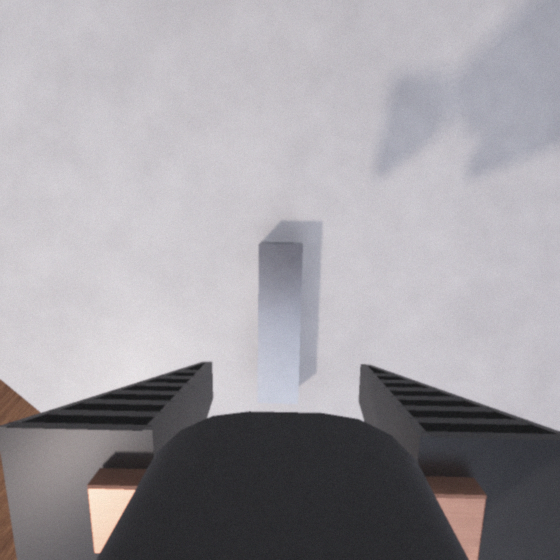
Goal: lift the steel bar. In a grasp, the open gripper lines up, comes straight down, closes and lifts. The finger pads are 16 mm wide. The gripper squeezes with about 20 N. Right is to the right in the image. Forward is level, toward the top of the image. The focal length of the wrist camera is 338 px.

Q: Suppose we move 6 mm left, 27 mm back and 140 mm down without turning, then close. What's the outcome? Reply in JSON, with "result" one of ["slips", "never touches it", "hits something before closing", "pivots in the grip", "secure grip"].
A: {"result": "secure grip"}
